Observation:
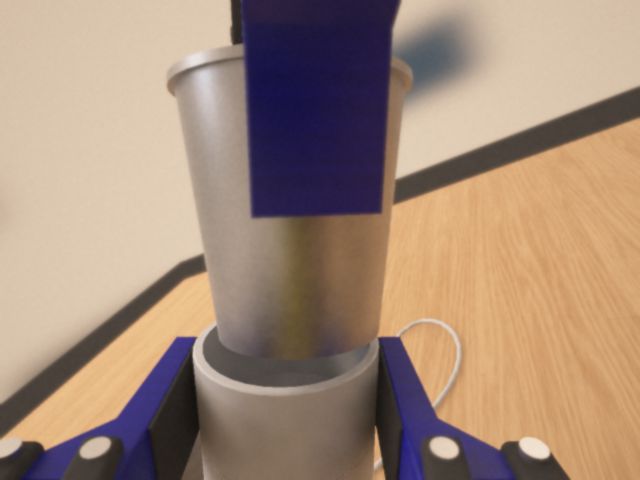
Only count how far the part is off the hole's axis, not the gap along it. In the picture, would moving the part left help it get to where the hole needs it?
Yes
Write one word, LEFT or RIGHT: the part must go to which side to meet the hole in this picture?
LEFT
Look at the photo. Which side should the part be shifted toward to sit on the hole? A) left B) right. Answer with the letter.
A
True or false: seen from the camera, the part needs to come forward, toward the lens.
False
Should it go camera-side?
No.
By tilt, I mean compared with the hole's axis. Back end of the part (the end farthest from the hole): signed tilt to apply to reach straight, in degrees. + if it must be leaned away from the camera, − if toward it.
-9°
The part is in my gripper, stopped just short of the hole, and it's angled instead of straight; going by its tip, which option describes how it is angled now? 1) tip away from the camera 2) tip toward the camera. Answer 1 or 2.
2
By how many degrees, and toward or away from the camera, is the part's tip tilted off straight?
9 degrees, toward the camera.
